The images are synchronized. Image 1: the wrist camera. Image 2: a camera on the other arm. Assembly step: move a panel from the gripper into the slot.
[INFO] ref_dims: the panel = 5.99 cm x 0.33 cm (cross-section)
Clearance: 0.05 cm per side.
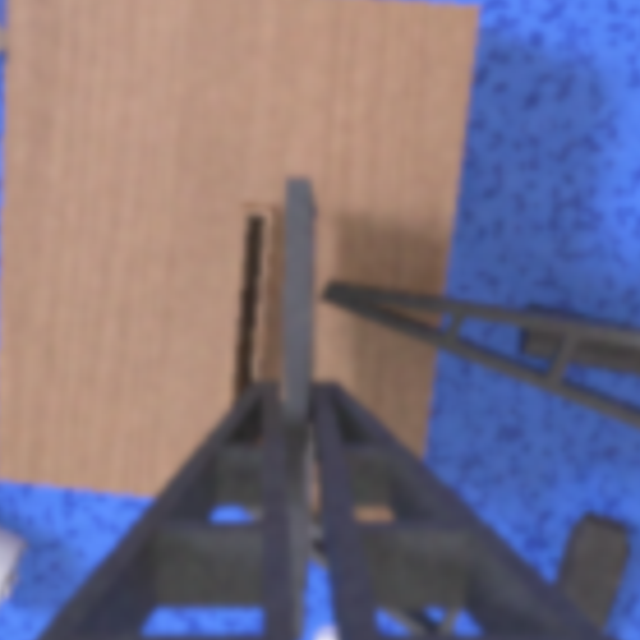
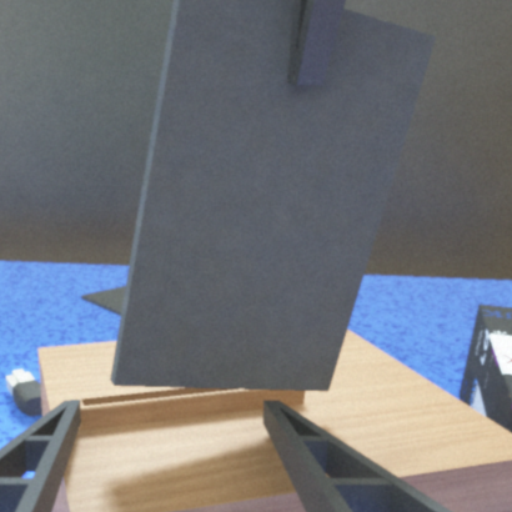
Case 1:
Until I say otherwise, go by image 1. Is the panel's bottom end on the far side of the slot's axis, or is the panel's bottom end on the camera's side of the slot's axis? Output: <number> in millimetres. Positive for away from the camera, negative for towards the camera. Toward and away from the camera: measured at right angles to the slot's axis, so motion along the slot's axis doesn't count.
-5.9
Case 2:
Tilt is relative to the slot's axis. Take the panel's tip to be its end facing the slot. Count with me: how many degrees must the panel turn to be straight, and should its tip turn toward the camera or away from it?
10.1 degrees, toward the camera.
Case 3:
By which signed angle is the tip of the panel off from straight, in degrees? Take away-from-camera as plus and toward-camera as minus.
+10.1°
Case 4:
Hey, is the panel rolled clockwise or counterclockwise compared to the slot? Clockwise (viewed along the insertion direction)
Counterclockwise
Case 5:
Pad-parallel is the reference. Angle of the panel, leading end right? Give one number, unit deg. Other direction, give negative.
3.3
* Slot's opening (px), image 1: [244, 353]
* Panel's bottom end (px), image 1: [306, 350]
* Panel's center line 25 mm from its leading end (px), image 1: [304, 362]
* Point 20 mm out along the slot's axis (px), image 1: [235, 380]
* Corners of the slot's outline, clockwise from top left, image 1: [246, 213], [266, 215], [243, 486], [224, 484]
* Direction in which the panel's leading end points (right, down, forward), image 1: [0.06, -0.04, 1.00]
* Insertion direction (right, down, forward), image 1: [0.08, -0.21, 0.97]
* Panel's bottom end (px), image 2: [226, 386]
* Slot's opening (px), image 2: [193, 390]
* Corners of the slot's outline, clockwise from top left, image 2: [81, 399], [292, 376], [299, 382], [83, 406]
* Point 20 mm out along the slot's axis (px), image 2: [195, 321]
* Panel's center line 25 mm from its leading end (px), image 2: [248, 290]
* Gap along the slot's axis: 7.0 mm
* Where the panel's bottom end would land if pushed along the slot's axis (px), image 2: [224, 411]
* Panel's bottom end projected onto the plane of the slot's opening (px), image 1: [307, 341]
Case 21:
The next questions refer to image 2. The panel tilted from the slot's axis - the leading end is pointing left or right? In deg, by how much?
9.5° left
